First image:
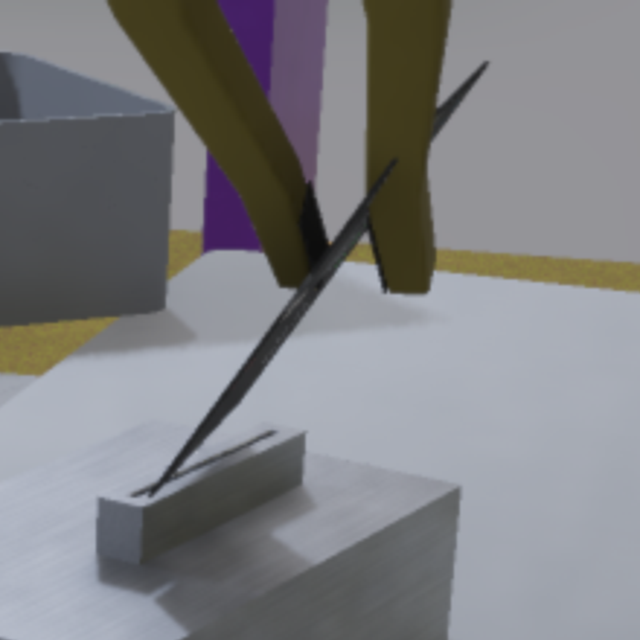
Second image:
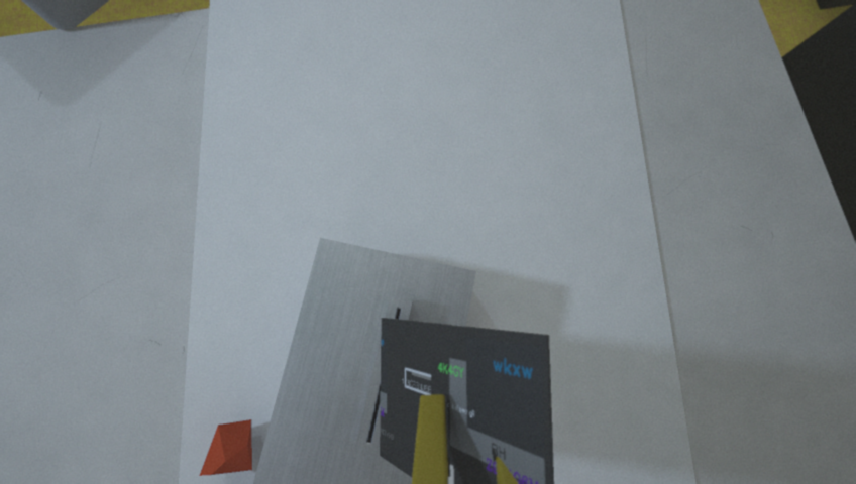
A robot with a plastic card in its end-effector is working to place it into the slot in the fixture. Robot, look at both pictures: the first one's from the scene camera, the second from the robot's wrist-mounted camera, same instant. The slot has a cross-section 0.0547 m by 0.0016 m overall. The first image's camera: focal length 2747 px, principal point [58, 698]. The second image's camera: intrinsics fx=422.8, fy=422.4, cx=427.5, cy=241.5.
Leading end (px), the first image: [195, 447]
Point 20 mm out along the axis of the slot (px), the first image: [211, 362]
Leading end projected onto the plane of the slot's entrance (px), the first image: [194, 467]
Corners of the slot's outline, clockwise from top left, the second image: [396, 309], [400, 310], [371, 441], [367, 440]

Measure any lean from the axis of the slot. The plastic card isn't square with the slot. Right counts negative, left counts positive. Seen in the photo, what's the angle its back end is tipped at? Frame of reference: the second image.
-32.2°

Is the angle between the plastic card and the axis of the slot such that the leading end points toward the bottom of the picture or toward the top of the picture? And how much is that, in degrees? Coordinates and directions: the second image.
Up, 4.0 degrees

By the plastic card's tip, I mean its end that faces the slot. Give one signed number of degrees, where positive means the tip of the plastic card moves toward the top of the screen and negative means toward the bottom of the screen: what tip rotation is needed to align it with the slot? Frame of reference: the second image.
-4.0
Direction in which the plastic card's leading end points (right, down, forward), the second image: [-0.56, 0.10, 0.82]
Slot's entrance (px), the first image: [206, 462]

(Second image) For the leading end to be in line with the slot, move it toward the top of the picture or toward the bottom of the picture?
Up

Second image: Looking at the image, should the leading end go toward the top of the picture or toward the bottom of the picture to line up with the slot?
Up
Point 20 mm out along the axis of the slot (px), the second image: [381, 378]
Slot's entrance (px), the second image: [384, 373]
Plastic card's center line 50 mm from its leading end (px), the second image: [458, 414]
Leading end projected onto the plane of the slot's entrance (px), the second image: [381, 383]
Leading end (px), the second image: [381, 385]

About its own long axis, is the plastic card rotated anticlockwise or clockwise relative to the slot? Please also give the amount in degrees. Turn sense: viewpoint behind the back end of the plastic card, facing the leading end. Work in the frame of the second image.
Anticlockwise, 13.7 degrees

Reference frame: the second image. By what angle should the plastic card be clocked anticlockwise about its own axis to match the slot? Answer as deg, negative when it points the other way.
-13.7

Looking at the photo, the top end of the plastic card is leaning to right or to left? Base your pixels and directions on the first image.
right

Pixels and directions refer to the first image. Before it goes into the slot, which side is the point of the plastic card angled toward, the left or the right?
It's angled toward the left.
